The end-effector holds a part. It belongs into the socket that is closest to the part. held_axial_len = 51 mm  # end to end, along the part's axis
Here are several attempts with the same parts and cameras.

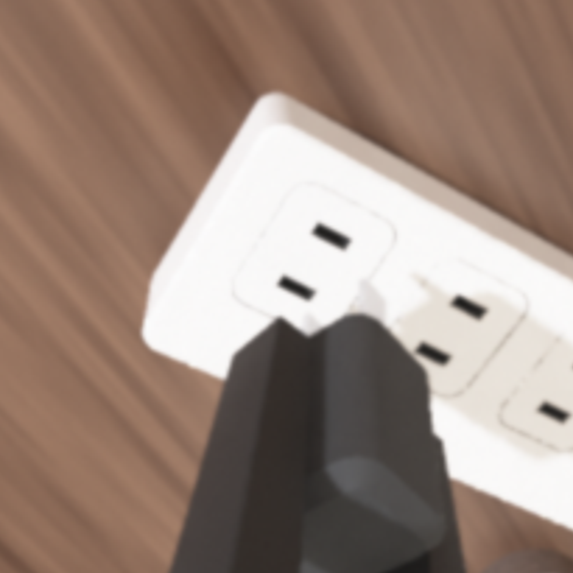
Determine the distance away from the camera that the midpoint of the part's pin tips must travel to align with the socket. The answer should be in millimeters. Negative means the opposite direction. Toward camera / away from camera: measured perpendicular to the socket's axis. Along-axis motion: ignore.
-3.9

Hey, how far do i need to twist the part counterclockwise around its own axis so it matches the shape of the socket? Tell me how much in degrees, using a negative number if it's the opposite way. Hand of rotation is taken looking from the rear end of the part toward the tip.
19

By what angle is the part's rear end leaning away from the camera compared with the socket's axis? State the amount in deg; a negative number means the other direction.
5

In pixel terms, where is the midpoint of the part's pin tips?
(344, 305)

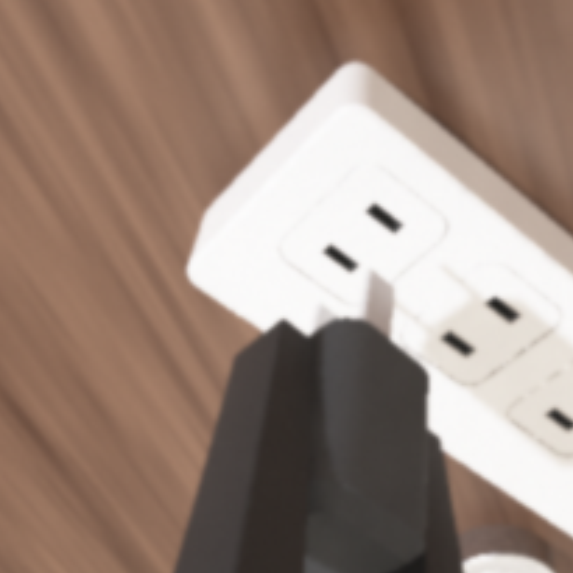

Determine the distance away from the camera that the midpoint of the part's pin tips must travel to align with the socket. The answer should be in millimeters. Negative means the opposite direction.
-1.3

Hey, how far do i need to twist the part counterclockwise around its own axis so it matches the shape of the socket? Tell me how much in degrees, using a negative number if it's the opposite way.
4

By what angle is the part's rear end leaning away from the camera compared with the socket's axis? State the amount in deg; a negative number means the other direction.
5

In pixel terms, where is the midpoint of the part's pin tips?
(355, 295)

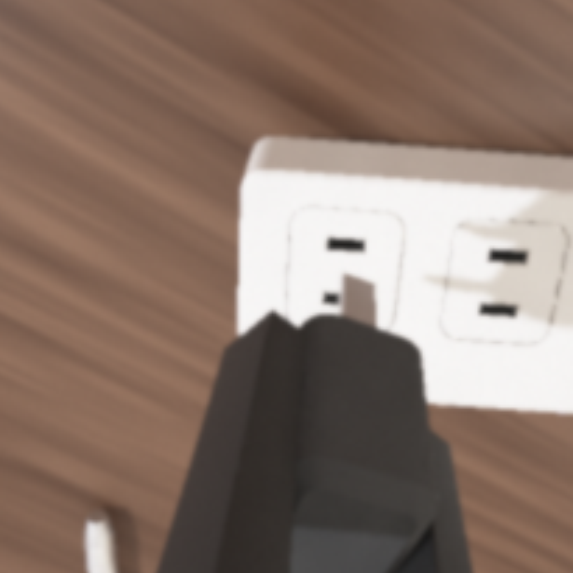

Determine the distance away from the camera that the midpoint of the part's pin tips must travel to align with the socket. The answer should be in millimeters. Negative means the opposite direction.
4.3

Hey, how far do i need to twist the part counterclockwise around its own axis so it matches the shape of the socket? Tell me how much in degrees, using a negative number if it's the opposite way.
19

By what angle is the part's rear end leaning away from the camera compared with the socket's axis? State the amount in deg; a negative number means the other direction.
6

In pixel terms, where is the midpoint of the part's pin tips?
(344, 305)

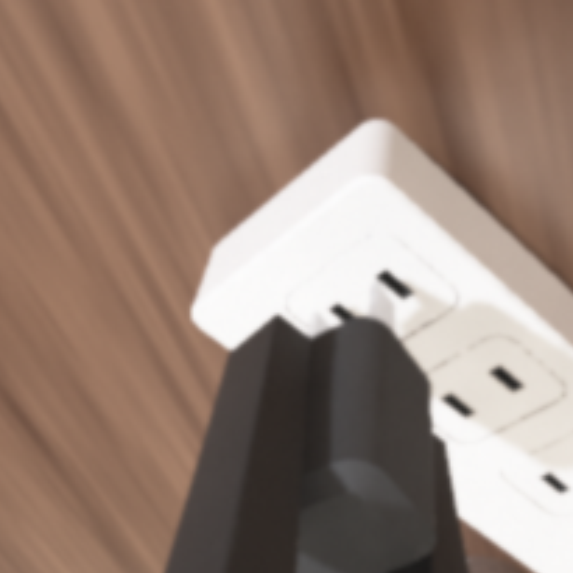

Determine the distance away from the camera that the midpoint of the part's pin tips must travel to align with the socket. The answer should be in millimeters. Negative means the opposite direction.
4.1

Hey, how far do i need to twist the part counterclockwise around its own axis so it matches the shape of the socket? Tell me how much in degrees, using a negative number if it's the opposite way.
12

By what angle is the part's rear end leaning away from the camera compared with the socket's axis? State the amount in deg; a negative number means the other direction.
-5

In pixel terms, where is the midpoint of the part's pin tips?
(353, 307)
